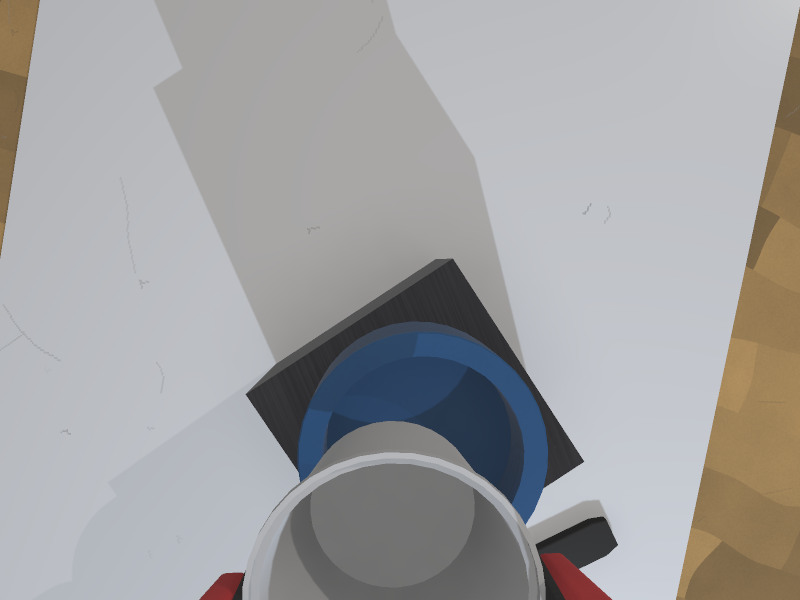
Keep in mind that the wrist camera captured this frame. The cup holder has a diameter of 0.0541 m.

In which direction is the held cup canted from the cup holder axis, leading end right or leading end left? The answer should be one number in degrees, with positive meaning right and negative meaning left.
1
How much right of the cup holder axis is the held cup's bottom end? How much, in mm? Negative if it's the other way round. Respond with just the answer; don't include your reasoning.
-9.4
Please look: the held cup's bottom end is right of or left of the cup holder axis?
Left
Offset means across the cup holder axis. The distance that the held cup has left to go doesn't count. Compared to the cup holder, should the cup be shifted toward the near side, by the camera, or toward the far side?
Toward the near side, 4.5 mm.
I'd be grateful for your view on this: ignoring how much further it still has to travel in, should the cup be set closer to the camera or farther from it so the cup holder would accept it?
closer
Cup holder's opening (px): (423, 457)
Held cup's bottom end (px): (392, 505)
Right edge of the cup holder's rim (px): (523, 442)
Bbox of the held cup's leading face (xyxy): [306, 421, 478, 589]
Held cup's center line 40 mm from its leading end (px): (394, 587)
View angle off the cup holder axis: 17°
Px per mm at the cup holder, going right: 3.8
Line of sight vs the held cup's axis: 20°
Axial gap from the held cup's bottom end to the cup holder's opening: 20.1 mm
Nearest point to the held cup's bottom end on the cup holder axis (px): (429, 481)
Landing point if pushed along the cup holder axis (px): (391, 478)
